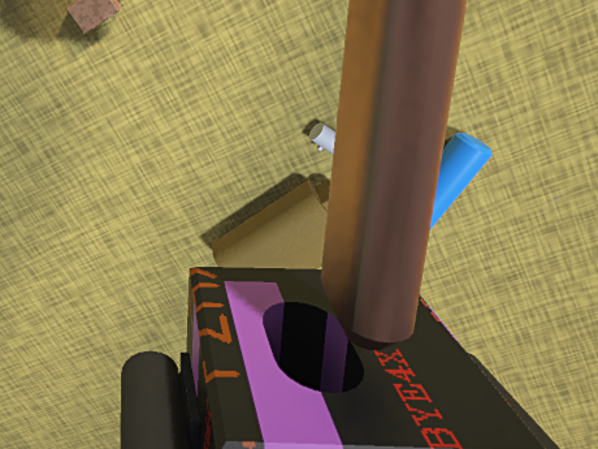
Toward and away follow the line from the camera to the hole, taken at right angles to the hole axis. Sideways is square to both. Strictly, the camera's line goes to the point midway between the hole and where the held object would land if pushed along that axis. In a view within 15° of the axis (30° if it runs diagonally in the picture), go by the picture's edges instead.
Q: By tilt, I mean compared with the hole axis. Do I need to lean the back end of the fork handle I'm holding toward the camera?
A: No.
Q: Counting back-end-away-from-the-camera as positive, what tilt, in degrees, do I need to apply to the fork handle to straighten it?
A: 2 degrees
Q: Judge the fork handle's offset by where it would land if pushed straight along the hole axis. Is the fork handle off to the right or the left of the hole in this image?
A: The right
